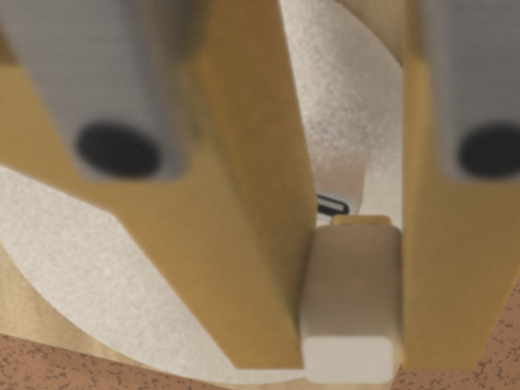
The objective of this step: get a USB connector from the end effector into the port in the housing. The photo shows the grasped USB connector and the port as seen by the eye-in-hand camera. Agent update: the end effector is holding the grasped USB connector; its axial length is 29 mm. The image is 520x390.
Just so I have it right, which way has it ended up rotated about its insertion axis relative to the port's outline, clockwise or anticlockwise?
Anticlockwise
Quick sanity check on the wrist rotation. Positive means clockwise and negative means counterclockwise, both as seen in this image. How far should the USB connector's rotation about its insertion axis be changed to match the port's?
19°
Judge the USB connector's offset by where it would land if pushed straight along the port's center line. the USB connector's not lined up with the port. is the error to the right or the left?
to the right
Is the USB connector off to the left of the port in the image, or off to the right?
It's off to the right.
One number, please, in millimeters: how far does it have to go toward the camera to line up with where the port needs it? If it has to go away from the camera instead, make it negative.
-2 mm
